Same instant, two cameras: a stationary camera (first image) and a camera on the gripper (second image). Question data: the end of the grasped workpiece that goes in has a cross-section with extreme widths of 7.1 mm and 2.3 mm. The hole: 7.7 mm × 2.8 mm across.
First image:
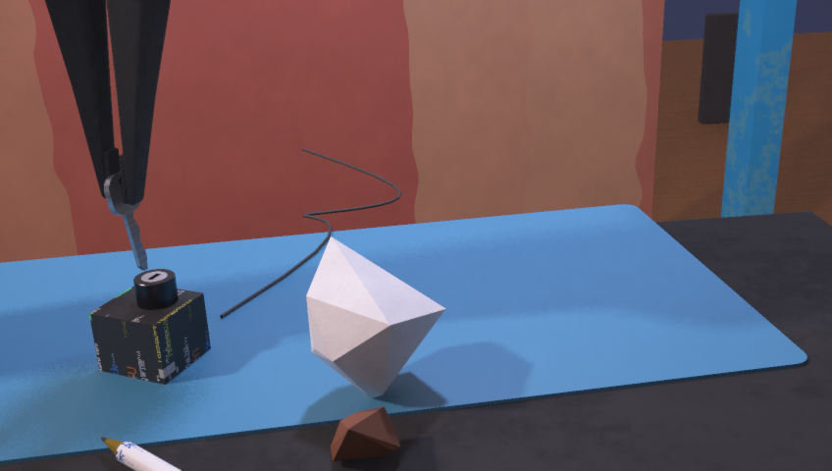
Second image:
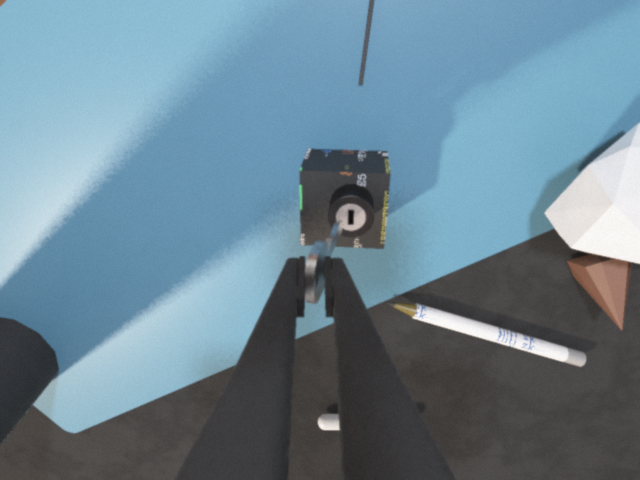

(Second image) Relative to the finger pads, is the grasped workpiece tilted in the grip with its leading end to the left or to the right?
right
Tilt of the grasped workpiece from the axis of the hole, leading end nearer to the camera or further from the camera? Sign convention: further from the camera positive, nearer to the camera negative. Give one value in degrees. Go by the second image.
0
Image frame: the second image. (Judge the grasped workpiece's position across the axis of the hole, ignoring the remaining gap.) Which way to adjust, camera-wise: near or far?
Near.
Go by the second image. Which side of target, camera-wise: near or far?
Far.
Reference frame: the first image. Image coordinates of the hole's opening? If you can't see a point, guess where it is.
(154, 276)
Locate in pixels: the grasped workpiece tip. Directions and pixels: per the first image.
(144, 269)
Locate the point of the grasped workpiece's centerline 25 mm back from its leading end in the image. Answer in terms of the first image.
(131, 223)
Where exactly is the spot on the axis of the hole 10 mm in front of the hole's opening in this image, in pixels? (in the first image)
(151, 258)
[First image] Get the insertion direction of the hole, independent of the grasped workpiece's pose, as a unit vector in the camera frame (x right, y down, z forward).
[0.04, 0.93, 0.37]
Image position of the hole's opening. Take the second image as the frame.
(350, 217)
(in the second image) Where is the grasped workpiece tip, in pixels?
(340, 222)
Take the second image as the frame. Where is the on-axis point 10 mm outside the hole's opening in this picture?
(350, 227)
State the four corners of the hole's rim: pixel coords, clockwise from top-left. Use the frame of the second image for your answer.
(348, 209), (354, 209), (353, 225), (347, 224)
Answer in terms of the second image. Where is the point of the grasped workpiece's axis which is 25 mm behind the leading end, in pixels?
(327, 250)
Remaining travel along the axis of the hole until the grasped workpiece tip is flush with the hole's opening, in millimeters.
3.8 mm
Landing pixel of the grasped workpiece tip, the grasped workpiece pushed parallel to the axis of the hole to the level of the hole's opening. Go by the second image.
(340, 218)
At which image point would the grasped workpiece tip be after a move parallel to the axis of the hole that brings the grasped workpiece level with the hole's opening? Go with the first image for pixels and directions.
(146, 276)
